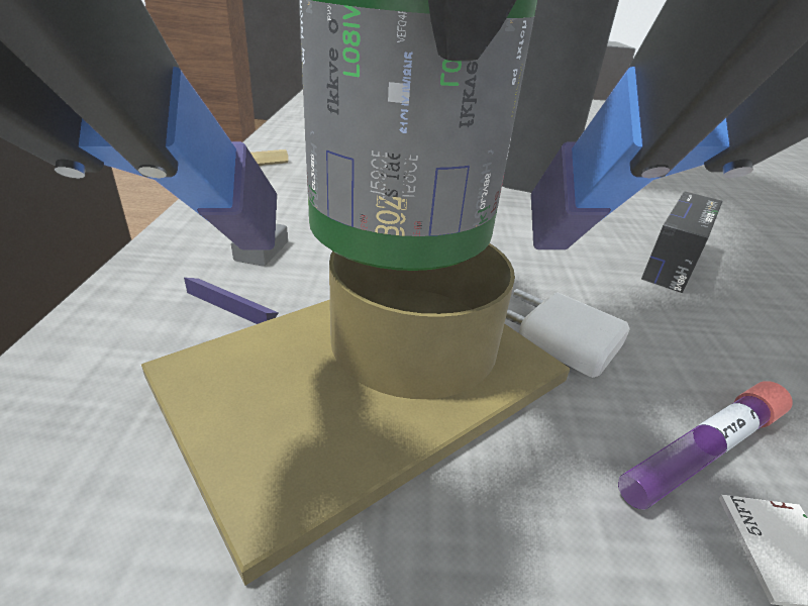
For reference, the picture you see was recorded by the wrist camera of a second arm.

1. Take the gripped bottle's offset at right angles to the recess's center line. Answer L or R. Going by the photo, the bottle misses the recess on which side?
L
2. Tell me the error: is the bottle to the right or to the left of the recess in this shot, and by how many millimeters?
To the left, 8.8 millimeters
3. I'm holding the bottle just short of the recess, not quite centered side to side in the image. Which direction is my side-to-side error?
Leftward.
